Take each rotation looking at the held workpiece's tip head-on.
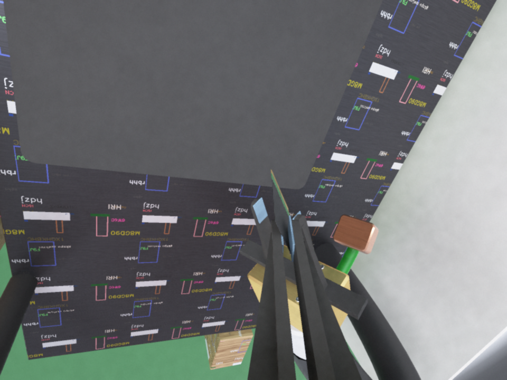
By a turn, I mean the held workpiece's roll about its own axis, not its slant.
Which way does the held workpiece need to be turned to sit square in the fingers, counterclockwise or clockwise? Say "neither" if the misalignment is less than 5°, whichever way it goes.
counterclockwise
